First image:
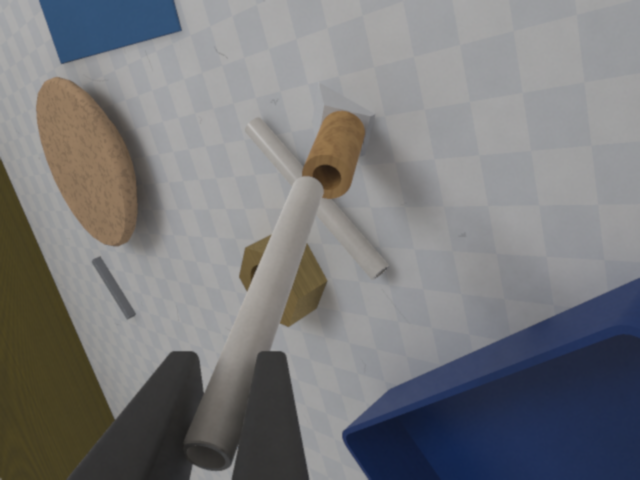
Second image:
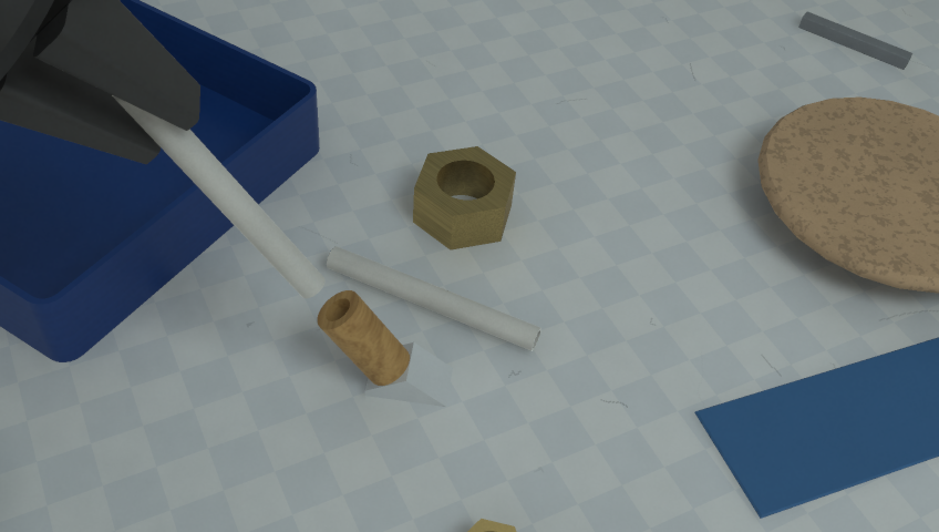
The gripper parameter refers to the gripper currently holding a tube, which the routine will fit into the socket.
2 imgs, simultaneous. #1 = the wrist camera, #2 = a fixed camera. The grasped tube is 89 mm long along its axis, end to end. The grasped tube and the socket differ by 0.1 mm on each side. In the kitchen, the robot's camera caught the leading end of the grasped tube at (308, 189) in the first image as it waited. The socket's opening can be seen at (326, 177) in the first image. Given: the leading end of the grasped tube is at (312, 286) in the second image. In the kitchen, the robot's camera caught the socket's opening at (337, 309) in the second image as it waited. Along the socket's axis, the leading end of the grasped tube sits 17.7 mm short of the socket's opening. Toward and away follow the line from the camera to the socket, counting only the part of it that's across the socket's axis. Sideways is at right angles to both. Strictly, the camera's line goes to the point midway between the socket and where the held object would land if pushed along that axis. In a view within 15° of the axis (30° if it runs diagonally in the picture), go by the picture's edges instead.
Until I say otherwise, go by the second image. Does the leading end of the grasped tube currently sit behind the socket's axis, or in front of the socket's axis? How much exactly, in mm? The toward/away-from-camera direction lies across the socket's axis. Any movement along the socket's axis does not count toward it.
in front, 6 mm
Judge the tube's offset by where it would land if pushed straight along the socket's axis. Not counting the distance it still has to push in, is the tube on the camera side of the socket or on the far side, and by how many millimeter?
On the camera side, 6 mm.
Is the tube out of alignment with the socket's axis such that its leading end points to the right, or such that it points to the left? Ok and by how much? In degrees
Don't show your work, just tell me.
right, 0.1 degrees
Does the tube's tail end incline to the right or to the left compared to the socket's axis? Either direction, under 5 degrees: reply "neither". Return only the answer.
neither
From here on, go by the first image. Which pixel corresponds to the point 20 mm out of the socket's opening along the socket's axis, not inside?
(315, 211)
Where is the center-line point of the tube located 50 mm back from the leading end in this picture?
(264, 304)
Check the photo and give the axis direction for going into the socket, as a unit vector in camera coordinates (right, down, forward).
[0.19, -0.61, 0.77]
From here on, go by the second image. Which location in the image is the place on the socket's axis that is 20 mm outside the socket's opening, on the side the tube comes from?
(304, 272)
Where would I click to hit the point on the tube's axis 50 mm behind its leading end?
(216, 182)
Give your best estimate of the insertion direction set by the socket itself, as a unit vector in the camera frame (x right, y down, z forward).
[0.48, 0.64, 0.61]
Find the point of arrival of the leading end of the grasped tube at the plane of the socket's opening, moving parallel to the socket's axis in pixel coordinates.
(342, 319)
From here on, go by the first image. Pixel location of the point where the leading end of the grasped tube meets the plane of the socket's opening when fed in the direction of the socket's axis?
(319, 161)
